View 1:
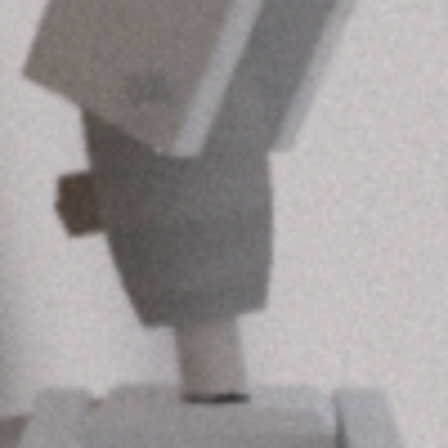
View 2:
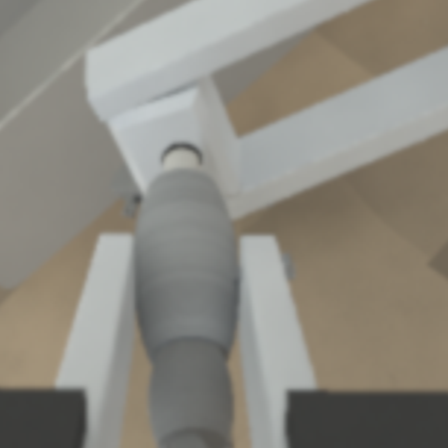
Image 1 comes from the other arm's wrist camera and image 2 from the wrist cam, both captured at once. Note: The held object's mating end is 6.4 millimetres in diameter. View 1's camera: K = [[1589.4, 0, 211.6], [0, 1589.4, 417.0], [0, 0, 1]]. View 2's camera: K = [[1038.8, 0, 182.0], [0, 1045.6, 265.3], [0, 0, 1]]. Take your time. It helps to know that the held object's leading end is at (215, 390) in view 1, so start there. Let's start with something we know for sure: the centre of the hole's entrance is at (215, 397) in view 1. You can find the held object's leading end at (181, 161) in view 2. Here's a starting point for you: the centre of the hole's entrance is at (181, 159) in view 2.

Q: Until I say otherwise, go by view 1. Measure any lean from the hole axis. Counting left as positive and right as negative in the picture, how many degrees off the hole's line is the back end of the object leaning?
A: 9°
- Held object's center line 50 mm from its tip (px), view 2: (191, 408)
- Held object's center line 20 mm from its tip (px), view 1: (183, 187)
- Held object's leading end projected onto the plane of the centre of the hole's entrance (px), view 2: (181, 159)
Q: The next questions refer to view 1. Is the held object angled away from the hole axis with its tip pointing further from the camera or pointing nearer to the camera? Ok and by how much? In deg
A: Nearer, 2°
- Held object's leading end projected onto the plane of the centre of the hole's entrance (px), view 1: (215, 397)
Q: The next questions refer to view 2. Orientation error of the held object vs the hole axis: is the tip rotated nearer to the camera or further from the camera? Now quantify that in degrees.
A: Nearer, 9°
